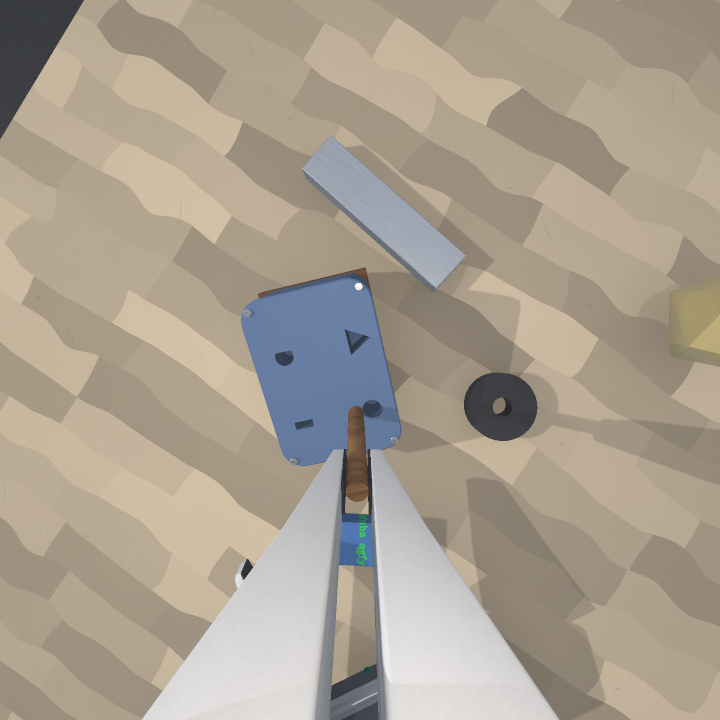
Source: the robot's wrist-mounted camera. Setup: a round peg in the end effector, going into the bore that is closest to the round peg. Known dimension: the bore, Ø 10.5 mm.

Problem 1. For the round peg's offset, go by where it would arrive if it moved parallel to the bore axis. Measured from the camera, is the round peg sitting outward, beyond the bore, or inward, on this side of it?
Inward

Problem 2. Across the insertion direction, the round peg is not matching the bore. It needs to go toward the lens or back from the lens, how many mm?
Back from the lens, 1 mm.

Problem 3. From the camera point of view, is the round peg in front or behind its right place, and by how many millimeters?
In front, 1 mm

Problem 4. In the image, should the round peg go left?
No

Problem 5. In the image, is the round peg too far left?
Yes

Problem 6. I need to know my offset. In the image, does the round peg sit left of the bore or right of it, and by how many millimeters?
Left of it, 9 mm
